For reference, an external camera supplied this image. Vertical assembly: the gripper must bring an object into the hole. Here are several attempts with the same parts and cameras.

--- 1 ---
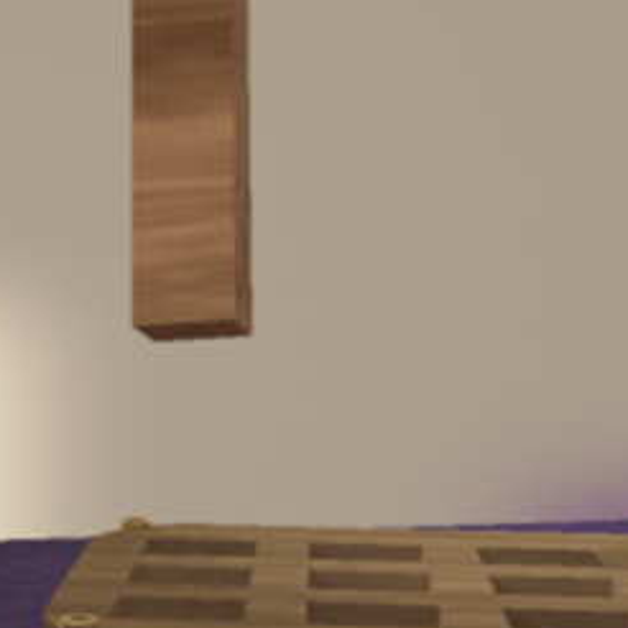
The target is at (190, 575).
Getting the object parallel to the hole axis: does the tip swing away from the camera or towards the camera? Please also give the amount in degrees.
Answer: away, 17 degrees
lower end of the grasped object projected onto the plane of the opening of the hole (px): (191, 562)
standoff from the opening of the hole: 31.5 mm

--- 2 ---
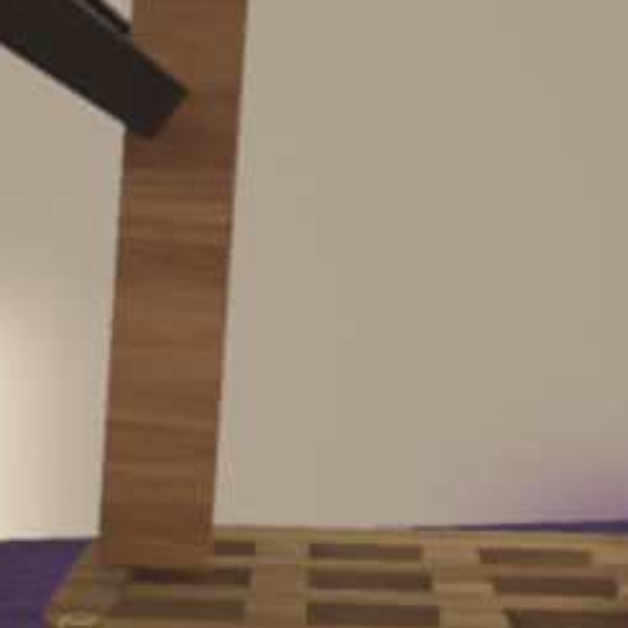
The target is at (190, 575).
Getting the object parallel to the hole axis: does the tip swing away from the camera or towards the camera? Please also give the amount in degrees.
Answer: away, 2 degrees
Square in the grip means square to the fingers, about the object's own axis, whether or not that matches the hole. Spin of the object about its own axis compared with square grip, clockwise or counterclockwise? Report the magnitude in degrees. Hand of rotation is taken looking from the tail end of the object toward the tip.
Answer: counterclockwise, 8 degrees
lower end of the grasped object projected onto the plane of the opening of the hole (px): (154, 575)
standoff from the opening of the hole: 1.7 mm

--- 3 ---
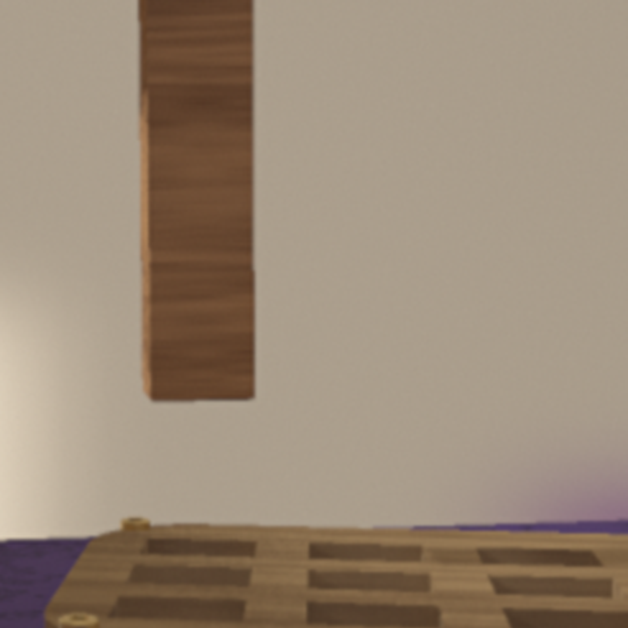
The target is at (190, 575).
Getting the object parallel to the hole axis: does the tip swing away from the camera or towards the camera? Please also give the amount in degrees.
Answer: towards, 2 degrees
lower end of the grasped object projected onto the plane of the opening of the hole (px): (197, 556)
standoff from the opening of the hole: 22.4 mm

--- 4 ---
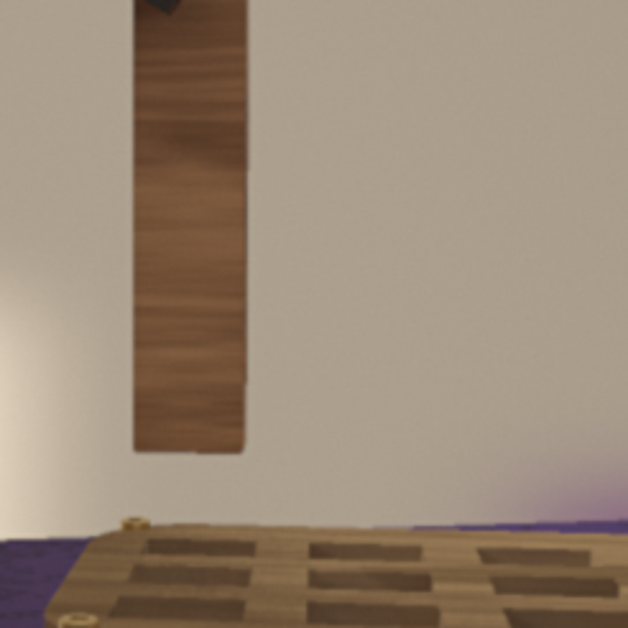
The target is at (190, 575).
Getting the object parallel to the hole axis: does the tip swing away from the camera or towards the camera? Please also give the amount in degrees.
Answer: 0 degrees
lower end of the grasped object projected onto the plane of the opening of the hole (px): (190, 575)
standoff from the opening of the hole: 16.9 mm

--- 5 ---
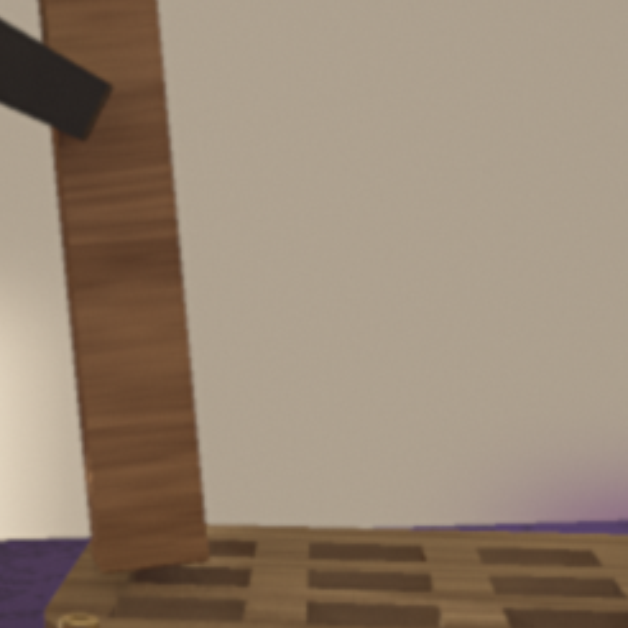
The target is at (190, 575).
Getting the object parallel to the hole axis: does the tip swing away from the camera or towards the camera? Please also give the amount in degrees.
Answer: towards, 1 degree
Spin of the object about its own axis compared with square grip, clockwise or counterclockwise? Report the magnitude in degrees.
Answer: counterclockwise, 13 degrees
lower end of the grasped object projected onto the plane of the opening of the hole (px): (150, 574)
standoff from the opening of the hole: 1.9 mm

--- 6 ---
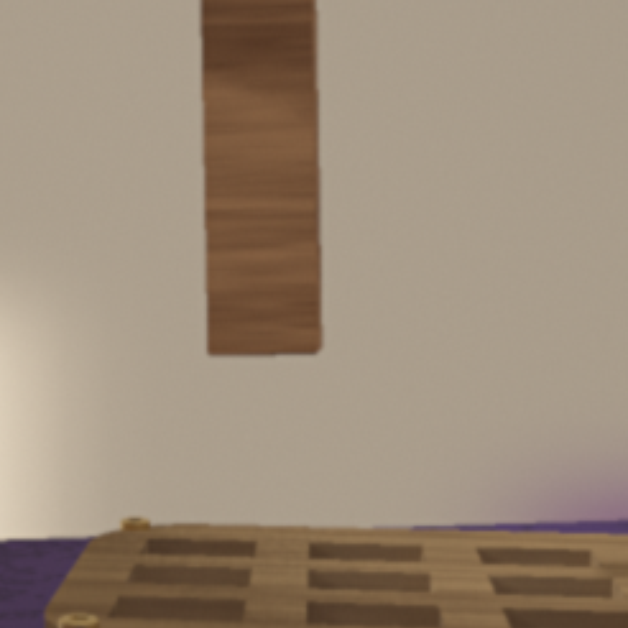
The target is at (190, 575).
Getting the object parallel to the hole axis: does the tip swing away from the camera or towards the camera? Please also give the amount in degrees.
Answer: away, 1 degree
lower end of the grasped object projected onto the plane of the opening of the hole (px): (264, 571)
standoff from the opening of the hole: 29.2 mm

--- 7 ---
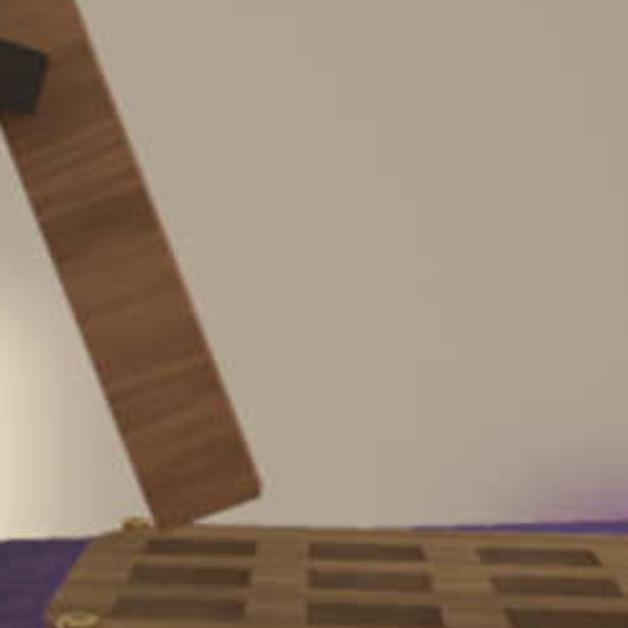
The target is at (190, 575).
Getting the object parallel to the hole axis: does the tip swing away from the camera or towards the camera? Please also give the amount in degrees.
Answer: away, 1 degree
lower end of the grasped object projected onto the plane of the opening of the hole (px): (211, 579)
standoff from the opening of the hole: 9.2 mm

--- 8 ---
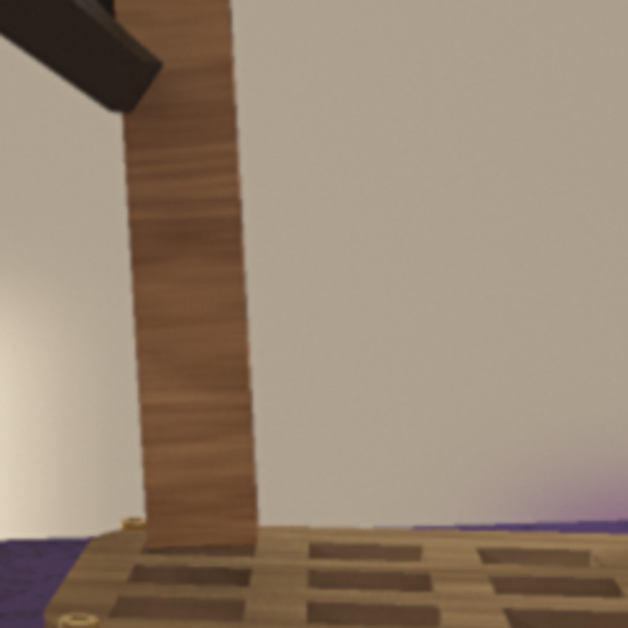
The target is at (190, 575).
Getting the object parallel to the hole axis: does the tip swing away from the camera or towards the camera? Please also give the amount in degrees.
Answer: 0 degrees
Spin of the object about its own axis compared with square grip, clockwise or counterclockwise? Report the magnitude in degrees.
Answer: counterclockwise, 25 degrees
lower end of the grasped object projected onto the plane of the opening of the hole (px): (204, 576)
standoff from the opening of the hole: 4.7 mm
